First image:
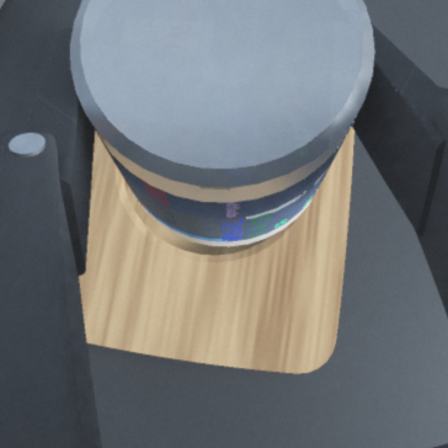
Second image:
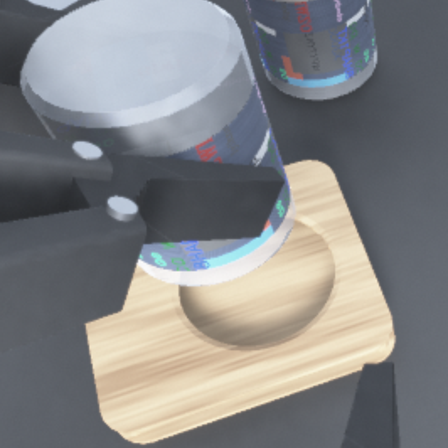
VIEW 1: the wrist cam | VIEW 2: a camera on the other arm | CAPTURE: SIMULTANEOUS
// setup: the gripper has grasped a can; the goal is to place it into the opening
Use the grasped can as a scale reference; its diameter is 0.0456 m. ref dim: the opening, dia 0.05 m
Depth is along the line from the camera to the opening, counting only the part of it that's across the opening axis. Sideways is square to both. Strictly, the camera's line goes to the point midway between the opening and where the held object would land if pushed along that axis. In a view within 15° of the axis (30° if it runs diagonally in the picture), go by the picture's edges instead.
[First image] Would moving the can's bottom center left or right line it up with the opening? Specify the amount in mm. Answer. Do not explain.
Left, 1.4 mm

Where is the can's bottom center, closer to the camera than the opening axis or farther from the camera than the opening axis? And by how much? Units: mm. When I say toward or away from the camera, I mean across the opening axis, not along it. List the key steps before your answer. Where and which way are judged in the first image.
The first image: bottom at (224, 148), opening at (214, 164)
The second image: bottom at (215, 225), opening at (256, 275)
Let g be the gap along the axis, d the offset away from the first image's camera, and s the offset to the right in the first image
s ≈ 1.4 mm
In the first image it looks 4.2 mm out along the axis: 0.28 g + 0.96 d - 0.01 s = 4.2
In the second image it looks 16.9 mm out along the axis: 0.59 g - 0.21 d - 0.78 s = 16.9
Solving: g = 29.0 mm, d = -4.1 mm
Answer: Closer, 4.1 mm

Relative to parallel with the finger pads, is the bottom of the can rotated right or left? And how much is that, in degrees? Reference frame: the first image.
Right, 6°
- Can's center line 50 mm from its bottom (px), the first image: (221, 41)
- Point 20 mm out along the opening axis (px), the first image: (220, 142)
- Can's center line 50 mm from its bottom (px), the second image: (136, 62)
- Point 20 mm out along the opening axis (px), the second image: (238, 237)
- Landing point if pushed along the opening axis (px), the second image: (244, 281)
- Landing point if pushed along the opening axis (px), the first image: (214, 179)
